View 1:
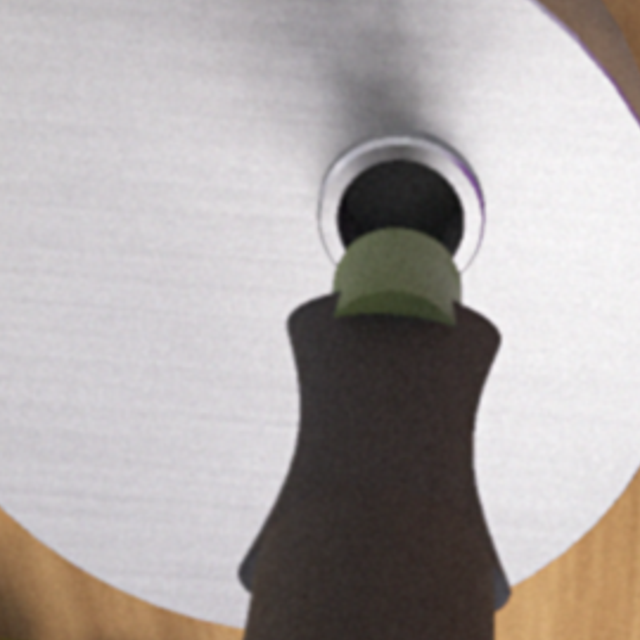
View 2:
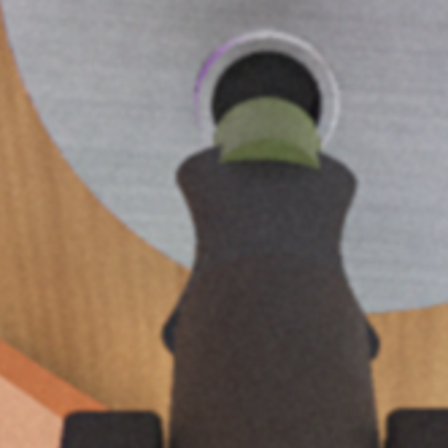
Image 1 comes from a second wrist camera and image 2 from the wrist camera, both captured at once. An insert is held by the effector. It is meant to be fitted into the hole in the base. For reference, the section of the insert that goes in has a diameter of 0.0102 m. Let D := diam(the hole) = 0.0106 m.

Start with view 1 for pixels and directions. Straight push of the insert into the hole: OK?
Yes. It's lined up and straight, so slide it straight in.
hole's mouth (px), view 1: (400,223)
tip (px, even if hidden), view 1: (397,287)
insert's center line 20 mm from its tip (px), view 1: (386,432)
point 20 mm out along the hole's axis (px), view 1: (391,346)
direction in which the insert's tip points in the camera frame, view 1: [0.02, -0.68, 0.73]
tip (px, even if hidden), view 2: (266,150)
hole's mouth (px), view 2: (266,106)
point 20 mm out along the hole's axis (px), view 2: (268,189)
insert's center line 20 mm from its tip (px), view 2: (268,246)
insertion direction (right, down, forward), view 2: [0.01, -0.59, 0.81]
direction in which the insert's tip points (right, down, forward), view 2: [0.00, -0.59, 0.81]
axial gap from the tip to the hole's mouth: 11 mm
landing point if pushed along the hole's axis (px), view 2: (264,106)
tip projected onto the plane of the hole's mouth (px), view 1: (402,223)
